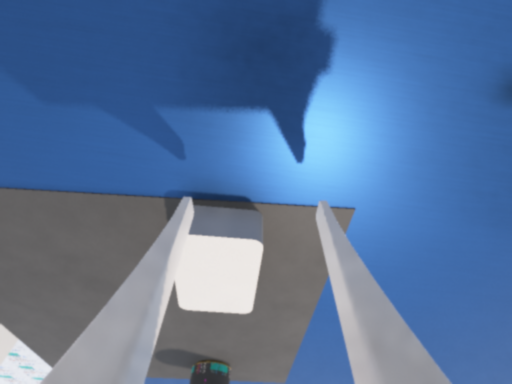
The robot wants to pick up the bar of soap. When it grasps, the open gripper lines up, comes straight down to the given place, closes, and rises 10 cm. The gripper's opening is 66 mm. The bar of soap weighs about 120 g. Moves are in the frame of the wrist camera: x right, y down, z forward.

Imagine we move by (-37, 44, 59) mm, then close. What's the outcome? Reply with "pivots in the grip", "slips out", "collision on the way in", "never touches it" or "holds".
collision on the way in

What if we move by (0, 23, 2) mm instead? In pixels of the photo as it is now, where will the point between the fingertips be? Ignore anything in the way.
(255, 248)
